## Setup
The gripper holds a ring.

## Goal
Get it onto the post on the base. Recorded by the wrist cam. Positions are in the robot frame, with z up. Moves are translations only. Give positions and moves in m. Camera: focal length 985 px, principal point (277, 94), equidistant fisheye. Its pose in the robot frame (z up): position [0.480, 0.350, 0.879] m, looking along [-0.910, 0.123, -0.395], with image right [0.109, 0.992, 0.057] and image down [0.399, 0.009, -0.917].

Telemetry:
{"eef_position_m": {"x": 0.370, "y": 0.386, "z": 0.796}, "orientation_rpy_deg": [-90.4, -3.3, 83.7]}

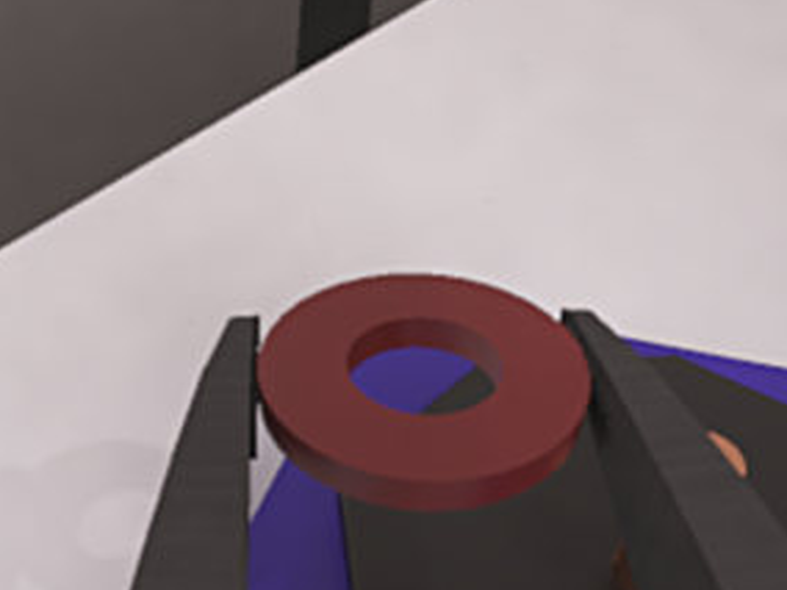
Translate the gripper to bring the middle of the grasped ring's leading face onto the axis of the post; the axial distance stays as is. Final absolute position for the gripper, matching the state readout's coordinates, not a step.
{"x": 0.377, "y": 0.430, "z": 0.796}

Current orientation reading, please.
[-90.4, -3.3, 83.7]
